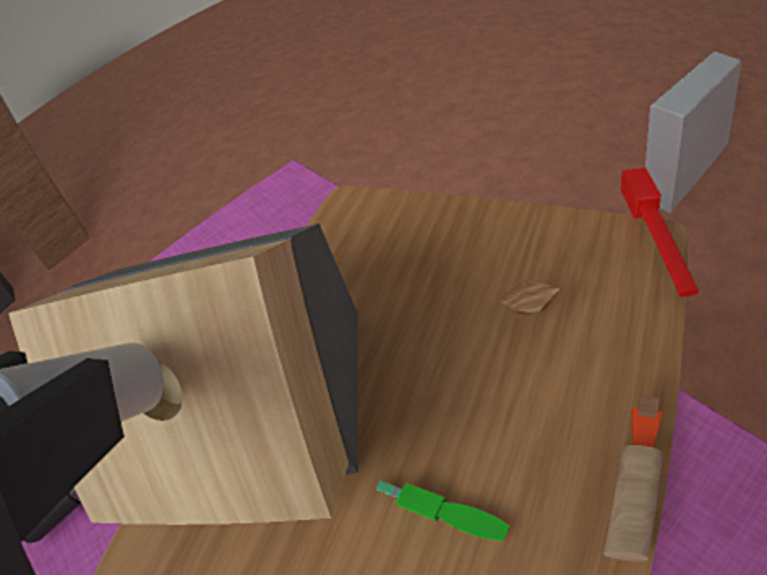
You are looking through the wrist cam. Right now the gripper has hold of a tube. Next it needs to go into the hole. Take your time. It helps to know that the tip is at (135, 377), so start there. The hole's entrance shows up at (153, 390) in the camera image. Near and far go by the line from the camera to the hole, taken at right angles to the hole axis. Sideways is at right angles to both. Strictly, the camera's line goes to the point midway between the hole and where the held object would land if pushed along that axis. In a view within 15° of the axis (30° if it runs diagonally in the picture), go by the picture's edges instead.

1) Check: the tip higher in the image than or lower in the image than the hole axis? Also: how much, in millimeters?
6.7 mm higher
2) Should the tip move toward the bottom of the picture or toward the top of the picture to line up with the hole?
Down
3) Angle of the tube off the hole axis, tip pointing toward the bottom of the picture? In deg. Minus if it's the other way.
10
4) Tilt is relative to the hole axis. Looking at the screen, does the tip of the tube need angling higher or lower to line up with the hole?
Higher
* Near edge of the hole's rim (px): (174, 374)
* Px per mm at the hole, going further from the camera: 2.3
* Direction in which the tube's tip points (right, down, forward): [0.03, -0.01, 1.00]
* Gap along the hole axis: 8.9 mm
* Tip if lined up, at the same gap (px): (140, 401)
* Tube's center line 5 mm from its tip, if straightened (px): (126, 383)
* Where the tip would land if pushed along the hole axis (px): (149, 367)
